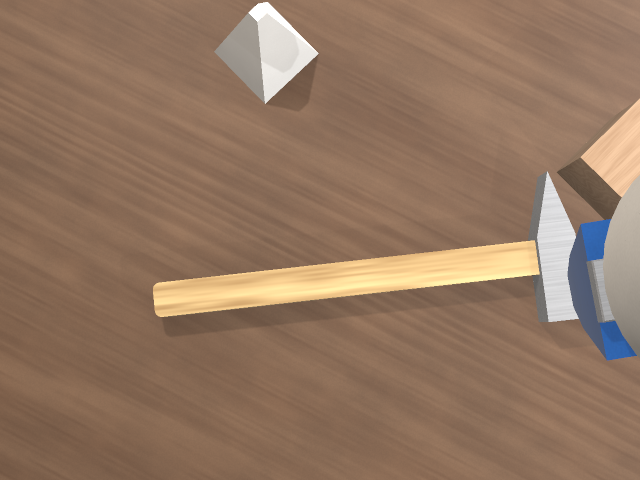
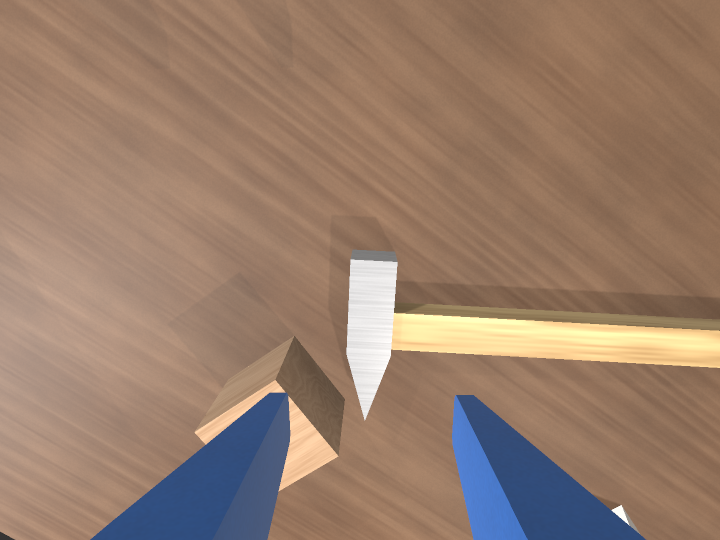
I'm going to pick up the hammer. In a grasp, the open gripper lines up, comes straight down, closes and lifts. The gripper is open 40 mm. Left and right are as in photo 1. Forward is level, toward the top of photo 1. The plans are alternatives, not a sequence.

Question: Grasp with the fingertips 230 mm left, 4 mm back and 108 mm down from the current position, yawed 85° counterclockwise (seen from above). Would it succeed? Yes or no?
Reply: No

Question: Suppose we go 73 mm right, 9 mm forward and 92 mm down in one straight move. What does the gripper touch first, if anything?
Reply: Nothing

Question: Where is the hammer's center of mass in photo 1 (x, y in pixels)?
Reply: (523, 263)

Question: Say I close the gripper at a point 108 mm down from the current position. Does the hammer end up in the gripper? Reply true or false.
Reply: true

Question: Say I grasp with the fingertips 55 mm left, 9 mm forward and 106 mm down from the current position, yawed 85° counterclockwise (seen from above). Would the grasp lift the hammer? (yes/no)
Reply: yes

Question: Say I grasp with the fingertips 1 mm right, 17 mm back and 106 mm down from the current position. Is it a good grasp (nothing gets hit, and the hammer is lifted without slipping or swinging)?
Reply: Yes

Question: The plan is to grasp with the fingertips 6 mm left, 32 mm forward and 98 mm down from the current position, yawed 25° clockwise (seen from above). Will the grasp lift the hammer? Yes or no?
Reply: Yes

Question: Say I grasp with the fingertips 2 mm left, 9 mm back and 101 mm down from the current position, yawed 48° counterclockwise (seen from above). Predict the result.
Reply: A finger hits the hammer on the way in.

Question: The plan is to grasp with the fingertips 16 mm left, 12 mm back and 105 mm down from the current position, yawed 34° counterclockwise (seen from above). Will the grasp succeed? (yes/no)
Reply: no

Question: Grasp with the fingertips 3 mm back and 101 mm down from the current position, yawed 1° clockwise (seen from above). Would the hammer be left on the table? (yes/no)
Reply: no

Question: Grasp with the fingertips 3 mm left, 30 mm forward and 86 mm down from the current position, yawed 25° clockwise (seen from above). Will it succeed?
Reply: No

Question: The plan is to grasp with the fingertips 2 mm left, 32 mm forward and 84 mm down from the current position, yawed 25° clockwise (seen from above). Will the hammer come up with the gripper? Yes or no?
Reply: No

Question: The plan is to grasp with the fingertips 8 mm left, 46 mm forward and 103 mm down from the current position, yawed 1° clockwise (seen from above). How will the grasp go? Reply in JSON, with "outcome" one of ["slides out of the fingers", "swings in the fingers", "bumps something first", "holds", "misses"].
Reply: {"outcome": "bumps something first"}
